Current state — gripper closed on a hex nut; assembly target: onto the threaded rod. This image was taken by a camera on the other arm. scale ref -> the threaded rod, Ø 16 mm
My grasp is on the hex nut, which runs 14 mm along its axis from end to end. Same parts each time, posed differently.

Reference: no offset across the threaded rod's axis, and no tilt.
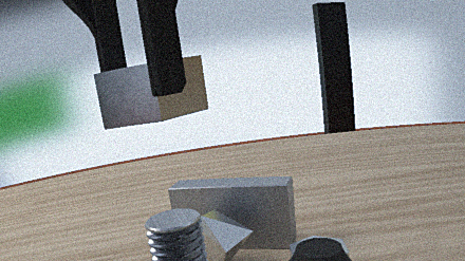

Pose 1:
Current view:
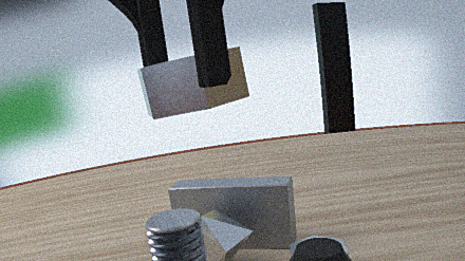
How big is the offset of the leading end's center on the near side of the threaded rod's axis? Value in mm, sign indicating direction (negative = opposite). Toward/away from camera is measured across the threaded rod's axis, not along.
-7.1
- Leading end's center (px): (197, 106)
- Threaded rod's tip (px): (172, 218)
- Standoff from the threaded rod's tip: 28.2 mm

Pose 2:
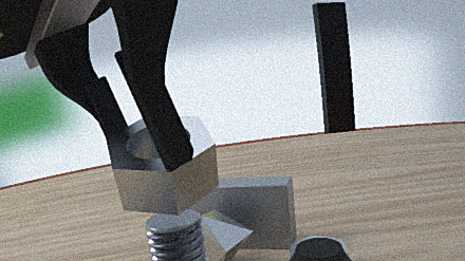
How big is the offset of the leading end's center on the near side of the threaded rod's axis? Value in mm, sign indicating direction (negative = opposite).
-2.8
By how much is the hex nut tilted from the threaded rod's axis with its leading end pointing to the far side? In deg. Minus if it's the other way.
+21.8
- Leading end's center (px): (165, 182)
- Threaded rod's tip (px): (172, 218)
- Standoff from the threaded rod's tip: 9.5 mm

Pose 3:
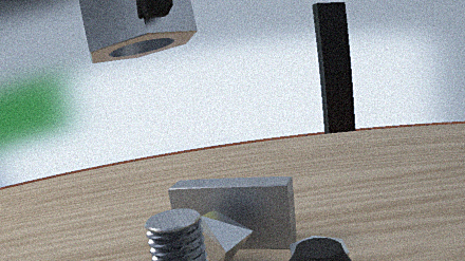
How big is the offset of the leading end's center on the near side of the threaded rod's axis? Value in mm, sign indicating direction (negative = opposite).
+0.1
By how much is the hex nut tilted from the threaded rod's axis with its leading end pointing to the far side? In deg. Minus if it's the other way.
-7.9
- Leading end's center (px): (141, 47)
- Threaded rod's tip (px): (172, 218)
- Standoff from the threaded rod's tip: 46.1 mm

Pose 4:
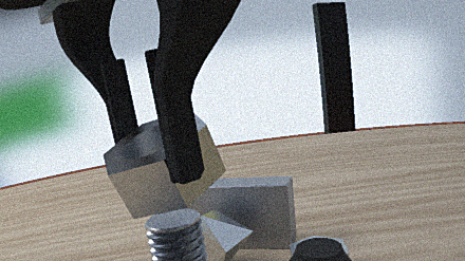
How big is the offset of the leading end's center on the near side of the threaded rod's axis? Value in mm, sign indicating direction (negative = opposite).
+2.8
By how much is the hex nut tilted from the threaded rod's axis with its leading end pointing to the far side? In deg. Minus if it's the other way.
+12.4
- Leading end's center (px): (173, 183)
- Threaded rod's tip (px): (172, 218)
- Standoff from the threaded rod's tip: 10.3 mm

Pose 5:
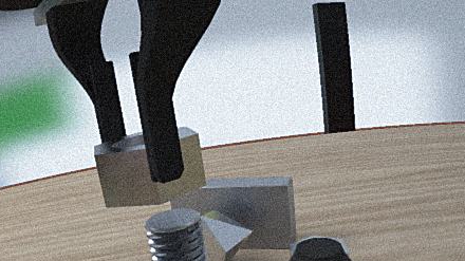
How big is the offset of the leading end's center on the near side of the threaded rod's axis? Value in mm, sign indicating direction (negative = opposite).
+1.1
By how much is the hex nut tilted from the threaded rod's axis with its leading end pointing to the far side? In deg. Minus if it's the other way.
0.0
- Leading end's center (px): (152, 189)
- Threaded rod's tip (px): (172, 218)
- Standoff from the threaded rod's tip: 9.4 mm

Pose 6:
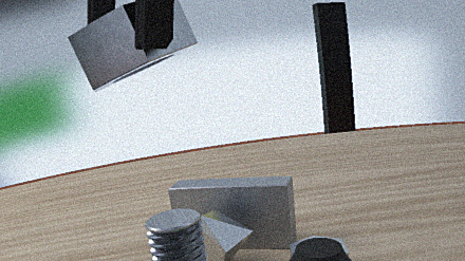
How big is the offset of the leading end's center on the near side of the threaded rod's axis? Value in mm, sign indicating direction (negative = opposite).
+5.4
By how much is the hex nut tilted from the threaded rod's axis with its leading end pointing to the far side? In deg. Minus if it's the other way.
-2.6
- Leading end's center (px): (143, 68)
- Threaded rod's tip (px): (172, 218)
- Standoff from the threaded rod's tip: 40.8 mm

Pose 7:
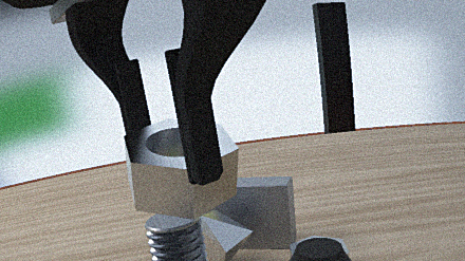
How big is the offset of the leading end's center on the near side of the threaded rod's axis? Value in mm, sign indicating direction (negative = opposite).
+2.6
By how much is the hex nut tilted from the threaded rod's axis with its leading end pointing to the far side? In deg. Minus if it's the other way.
+16.4
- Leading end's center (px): (180, 188)
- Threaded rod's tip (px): (172, 218)
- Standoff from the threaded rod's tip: 8.7 mm
